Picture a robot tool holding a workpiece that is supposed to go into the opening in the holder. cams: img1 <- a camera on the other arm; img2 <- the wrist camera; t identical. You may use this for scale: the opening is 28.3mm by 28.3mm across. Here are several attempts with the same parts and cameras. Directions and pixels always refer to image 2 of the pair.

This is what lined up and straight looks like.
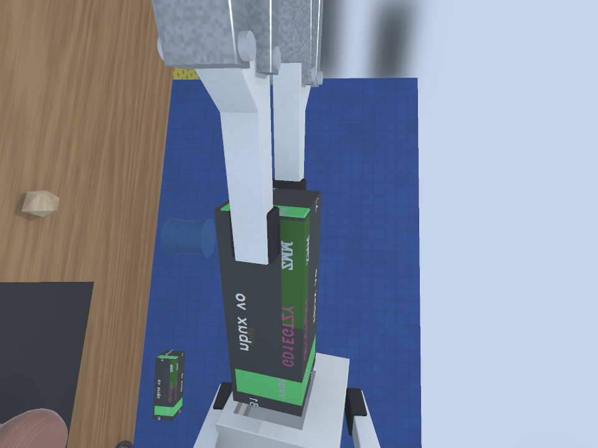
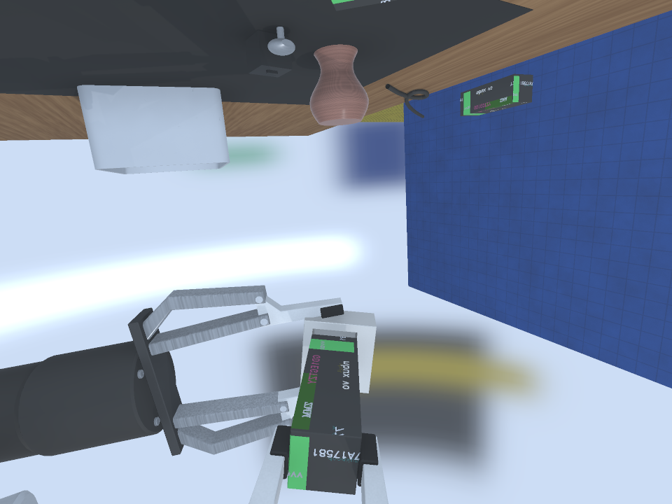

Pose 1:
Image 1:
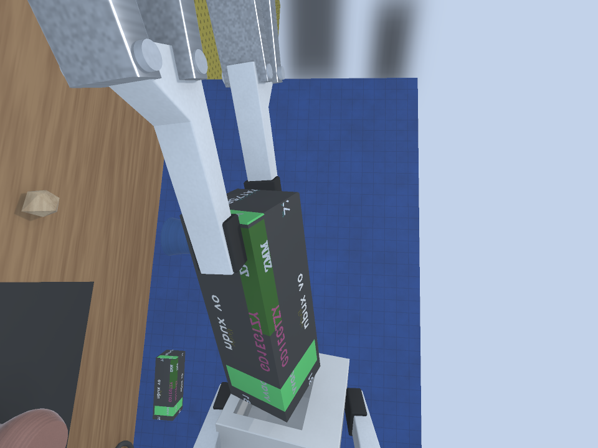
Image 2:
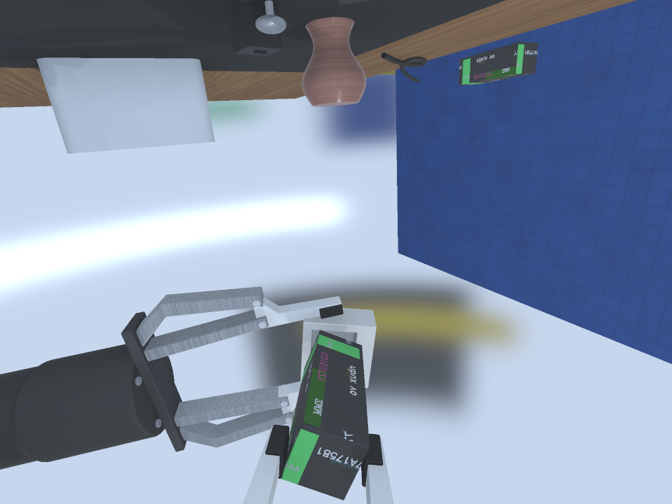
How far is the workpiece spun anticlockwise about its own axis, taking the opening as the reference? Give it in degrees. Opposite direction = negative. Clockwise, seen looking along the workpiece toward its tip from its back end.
-16
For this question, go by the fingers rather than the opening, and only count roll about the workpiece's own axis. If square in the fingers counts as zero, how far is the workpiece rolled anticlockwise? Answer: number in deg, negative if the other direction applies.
-16
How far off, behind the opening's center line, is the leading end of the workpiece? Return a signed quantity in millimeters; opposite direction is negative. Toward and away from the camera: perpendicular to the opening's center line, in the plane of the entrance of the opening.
-0.1
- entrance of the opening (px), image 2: (333, 350)
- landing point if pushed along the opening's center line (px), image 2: (333, 350)
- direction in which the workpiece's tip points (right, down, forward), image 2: [0.04, -0.23, 0.97]
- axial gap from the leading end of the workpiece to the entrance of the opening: 6.0 mm

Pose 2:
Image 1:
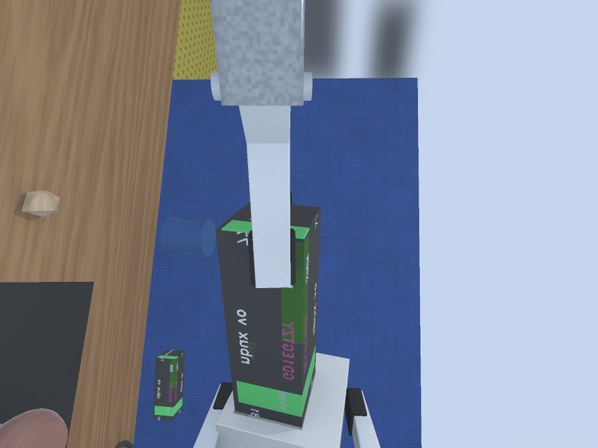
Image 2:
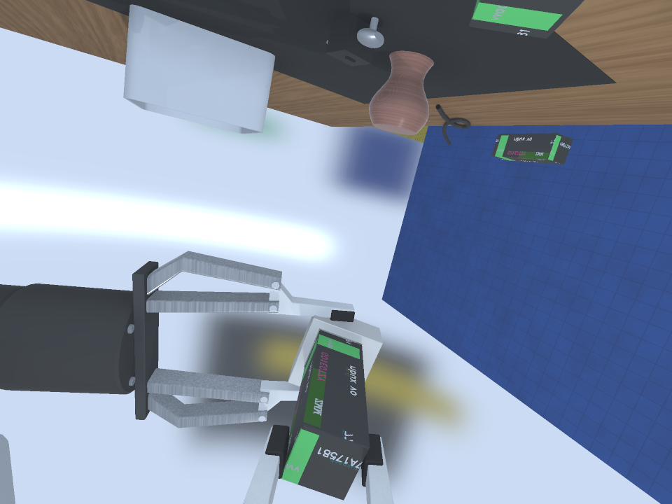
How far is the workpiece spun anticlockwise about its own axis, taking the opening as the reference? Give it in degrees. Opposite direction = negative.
0
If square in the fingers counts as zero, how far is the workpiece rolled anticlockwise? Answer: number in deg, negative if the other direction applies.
-17
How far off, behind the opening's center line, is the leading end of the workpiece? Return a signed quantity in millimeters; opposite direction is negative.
0.1
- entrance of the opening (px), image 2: (332, 355)
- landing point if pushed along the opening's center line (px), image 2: (333, 355)
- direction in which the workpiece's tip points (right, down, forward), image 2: [0.04, -0.23, 0.97]
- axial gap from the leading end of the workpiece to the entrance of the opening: 0.3 mm

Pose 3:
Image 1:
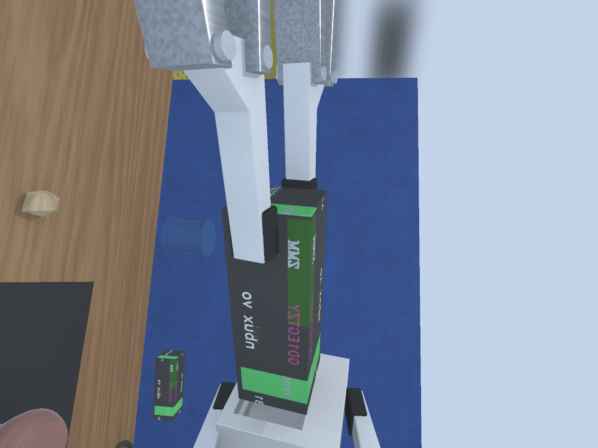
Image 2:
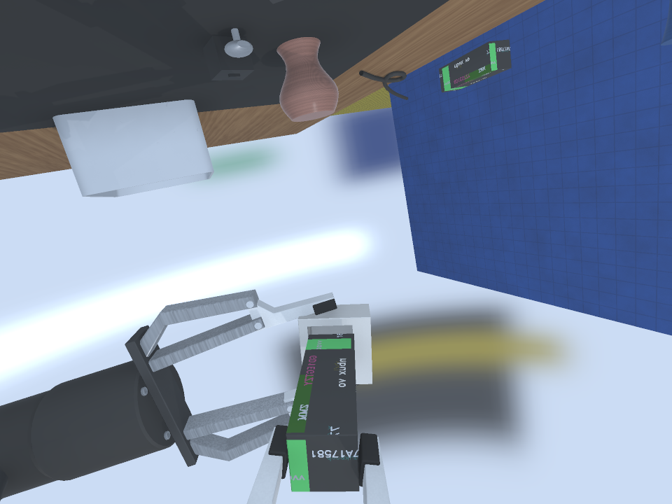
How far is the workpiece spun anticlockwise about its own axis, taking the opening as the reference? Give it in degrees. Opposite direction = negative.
0
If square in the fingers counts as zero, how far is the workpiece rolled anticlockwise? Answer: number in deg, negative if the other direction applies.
7
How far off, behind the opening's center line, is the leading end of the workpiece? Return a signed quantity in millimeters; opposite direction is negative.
1.6
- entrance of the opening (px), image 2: (331, 346)
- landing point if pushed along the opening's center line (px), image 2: (333, 348)
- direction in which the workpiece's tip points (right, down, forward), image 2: [0.04, -0.25, 0.97]
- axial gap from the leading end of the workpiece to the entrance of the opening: 6.3 mm

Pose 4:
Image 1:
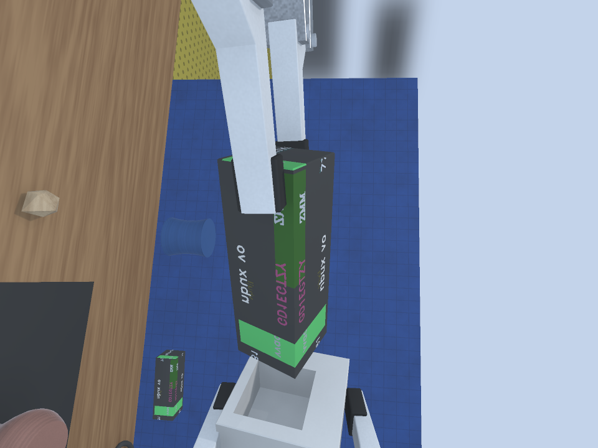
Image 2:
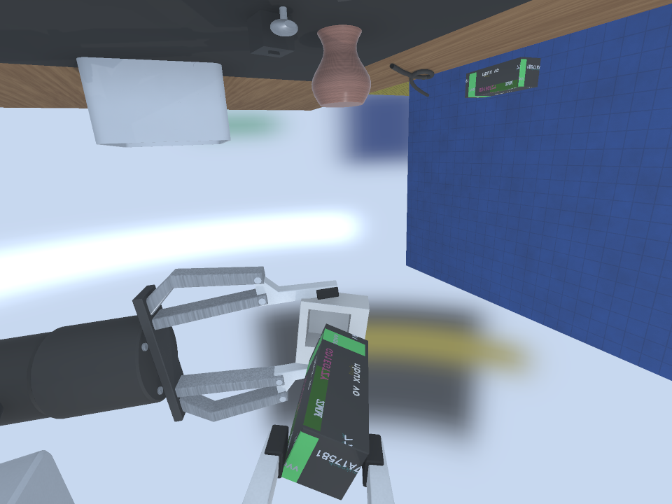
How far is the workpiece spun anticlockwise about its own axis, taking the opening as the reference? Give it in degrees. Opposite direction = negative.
-16
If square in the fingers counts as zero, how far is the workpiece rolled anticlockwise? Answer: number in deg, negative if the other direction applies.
-18
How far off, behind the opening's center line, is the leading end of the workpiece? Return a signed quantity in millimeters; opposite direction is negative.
0.8
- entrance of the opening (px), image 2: (327, 330)
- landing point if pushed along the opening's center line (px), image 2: (339, 332)
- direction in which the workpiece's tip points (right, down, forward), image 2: [0.08, -0.30, 0.95]
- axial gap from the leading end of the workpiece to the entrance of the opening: 19.7 mm

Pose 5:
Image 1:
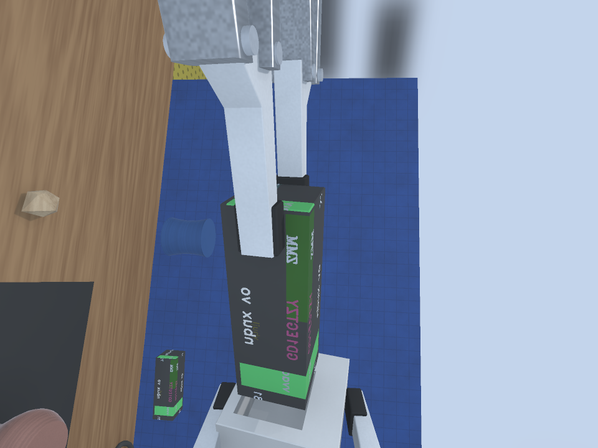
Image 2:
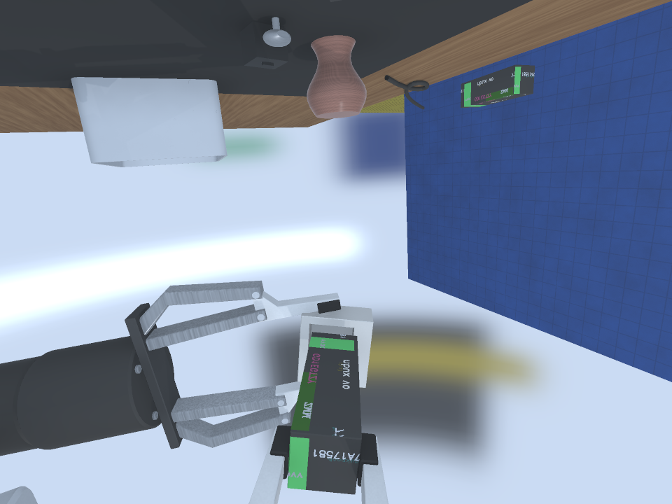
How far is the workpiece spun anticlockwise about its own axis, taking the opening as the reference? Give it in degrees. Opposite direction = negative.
0
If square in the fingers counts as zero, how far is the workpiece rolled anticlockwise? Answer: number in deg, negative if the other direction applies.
0
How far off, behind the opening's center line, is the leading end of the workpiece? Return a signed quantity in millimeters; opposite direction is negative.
0.9
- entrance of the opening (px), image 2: (330, 345)
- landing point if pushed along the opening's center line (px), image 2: (333, 347)
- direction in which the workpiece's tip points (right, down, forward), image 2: [0.04, -0.25, 0.97]
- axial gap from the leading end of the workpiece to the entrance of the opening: 7.2 mm
